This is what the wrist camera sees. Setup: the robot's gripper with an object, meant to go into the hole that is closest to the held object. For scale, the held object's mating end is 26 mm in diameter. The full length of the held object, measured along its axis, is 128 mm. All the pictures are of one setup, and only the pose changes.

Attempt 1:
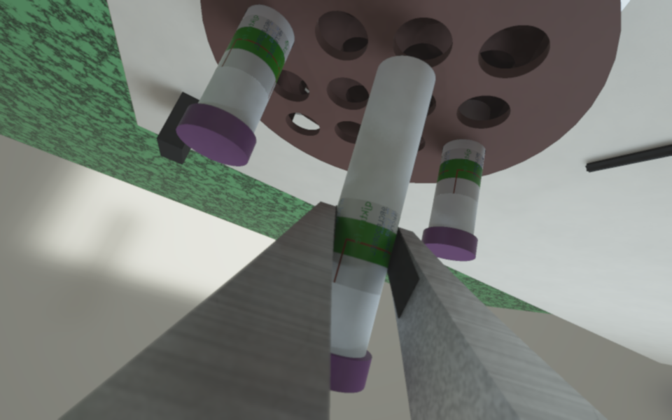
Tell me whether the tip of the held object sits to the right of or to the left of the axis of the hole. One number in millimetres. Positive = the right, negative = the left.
-4
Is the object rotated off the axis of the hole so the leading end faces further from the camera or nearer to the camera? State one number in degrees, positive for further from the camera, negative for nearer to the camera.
-9
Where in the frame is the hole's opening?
(421, 45)
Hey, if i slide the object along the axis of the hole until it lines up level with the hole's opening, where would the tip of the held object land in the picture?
(413, 48)
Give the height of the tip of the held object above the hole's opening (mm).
16 mm

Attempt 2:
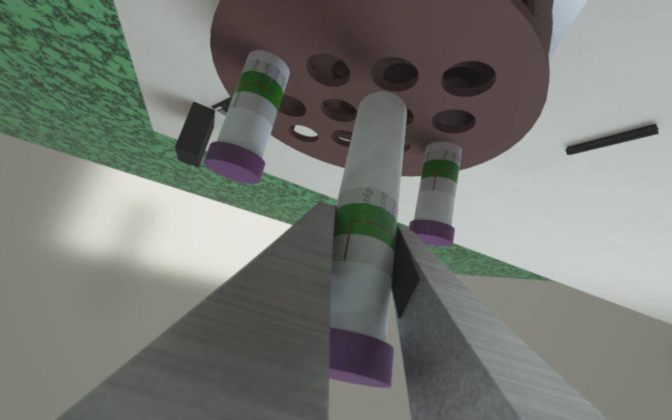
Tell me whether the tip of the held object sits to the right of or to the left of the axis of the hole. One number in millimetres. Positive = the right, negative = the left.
-2
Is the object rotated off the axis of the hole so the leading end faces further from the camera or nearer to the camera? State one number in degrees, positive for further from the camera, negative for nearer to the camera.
+18
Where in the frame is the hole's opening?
(394, 75)
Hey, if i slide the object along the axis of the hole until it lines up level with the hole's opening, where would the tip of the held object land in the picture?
(389, 77)
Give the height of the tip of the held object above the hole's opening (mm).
23 mm

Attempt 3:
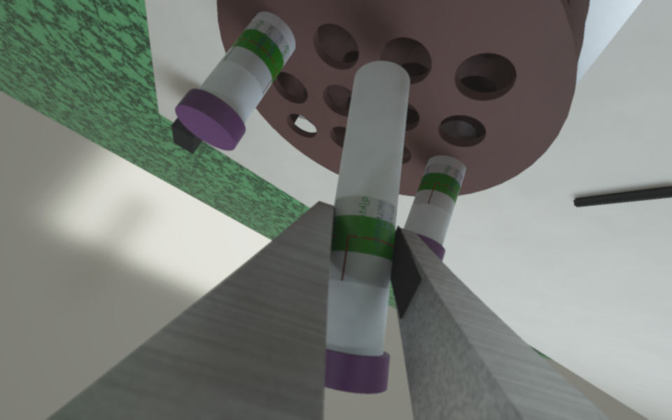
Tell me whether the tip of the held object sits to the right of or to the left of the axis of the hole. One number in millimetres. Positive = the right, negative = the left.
-6
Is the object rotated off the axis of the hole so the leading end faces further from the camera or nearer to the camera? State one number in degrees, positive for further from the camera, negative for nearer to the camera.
-3
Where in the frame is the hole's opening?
(405, 62)
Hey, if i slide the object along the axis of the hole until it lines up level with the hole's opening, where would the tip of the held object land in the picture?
(395, 53)
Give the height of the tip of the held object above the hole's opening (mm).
19 mm

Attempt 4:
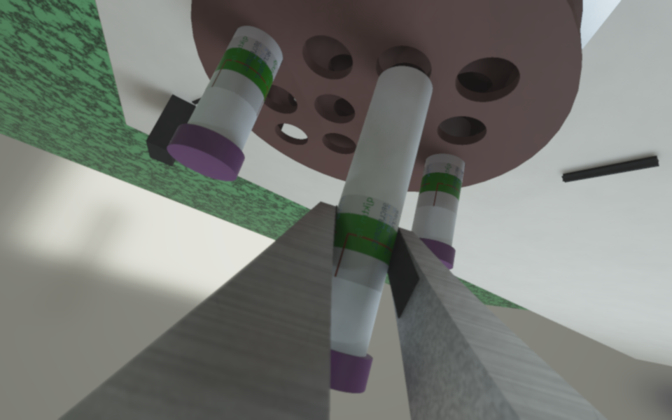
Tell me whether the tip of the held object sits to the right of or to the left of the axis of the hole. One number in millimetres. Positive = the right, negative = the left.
+3
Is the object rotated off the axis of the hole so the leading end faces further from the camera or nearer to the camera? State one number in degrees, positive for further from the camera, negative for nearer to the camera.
-2
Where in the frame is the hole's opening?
(402, 69)
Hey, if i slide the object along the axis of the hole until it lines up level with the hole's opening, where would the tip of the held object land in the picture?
(408, 71)
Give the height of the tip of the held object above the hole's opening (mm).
9 mm
